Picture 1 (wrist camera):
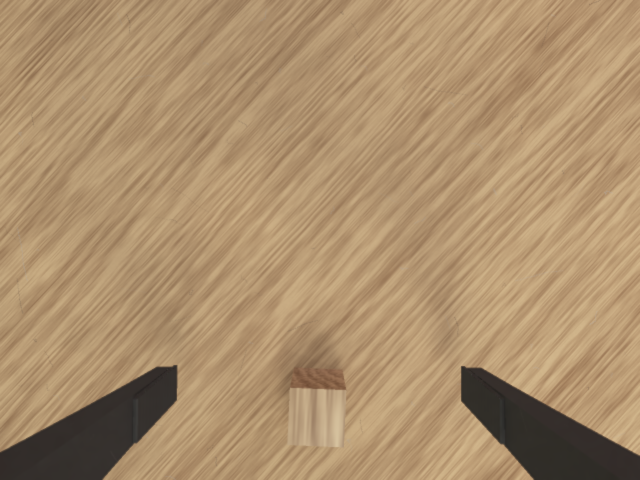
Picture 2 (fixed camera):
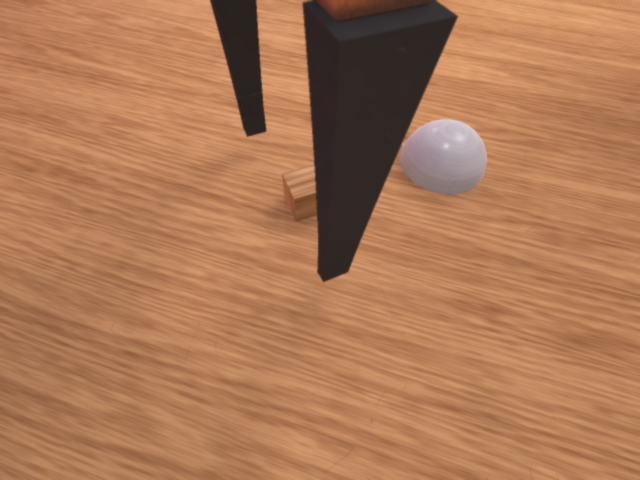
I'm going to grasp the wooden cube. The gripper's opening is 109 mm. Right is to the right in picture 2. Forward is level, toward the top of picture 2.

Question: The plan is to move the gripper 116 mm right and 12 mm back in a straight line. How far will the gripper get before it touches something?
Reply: About 96 mm
